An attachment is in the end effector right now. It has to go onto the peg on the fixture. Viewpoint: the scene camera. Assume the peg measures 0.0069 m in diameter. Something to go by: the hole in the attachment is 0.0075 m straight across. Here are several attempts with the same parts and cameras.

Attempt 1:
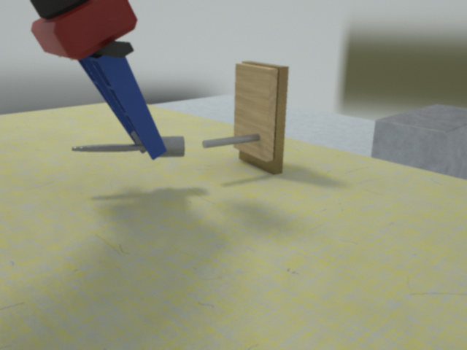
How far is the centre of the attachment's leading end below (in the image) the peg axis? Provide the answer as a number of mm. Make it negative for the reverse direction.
-0.5

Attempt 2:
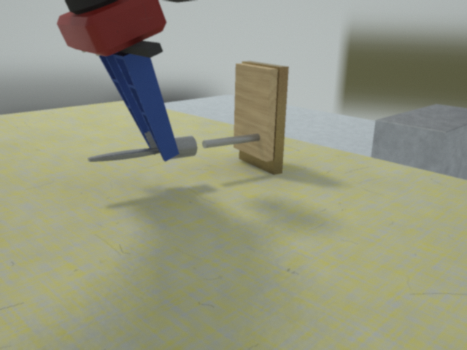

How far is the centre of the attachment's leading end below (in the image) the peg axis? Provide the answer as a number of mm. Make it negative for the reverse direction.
0.0

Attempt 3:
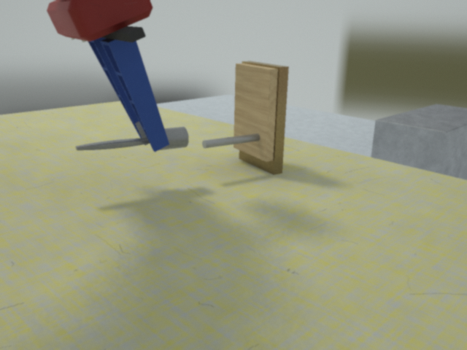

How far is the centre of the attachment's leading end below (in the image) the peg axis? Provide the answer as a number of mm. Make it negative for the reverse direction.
-8.1

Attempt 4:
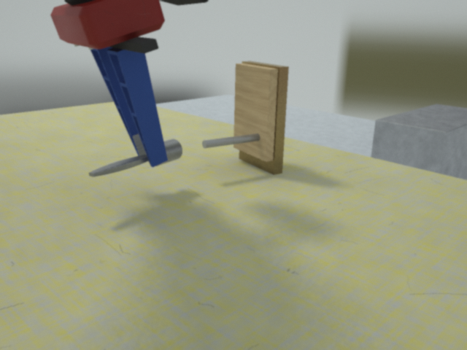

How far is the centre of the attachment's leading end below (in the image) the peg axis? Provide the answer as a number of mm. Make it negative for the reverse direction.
+0.7
